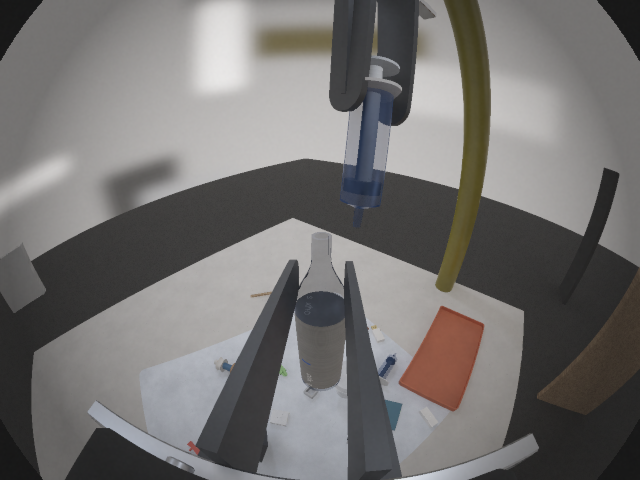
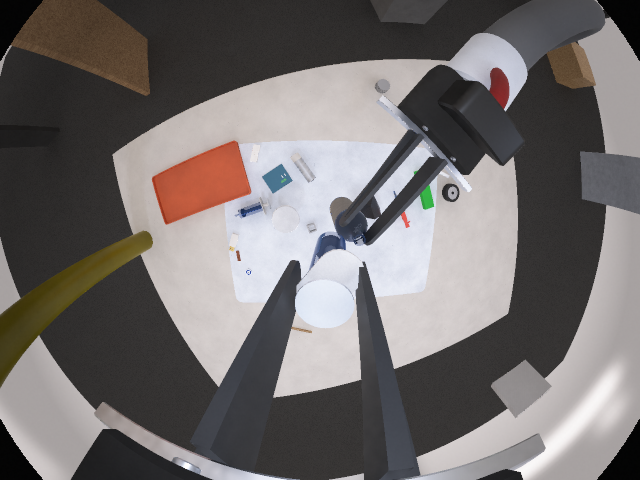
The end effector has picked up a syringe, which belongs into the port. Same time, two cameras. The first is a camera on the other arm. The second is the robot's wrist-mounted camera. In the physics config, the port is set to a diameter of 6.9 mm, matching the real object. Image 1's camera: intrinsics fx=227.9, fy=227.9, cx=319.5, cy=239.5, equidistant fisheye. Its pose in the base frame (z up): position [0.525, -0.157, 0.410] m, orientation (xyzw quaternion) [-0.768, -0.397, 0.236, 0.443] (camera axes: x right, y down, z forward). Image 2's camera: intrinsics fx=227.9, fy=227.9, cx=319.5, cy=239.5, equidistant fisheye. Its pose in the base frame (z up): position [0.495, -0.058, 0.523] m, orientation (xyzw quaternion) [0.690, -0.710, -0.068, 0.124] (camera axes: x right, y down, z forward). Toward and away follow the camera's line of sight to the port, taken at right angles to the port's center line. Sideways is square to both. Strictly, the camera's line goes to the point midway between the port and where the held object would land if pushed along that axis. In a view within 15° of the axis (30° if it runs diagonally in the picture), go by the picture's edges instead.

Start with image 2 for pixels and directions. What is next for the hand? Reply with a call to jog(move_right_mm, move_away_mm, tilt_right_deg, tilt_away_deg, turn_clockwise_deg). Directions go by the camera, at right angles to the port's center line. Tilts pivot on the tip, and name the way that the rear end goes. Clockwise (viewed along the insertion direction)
jog(19.9, 9.3, 6, 3, 0)
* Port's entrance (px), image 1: [321, 235]
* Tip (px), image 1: [356, 226]
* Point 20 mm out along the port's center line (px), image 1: [321, 195]
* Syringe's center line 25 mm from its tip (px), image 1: [363, 179]
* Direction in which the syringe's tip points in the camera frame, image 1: [-0.09, 0.93, 0.36]
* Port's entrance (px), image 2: [359, 240]
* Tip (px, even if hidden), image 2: [331, 239]
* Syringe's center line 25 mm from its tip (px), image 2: [330, 251]
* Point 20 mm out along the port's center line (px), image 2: [365, 249]
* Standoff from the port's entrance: 0 mm
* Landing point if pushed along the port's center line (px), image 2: [331, 239]
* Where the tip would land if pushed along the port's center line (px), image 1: [356, 227]

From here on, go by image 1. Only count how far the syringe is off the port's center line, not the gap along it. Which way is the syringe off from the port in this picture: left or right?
right

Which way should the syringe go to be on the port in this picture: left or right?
left
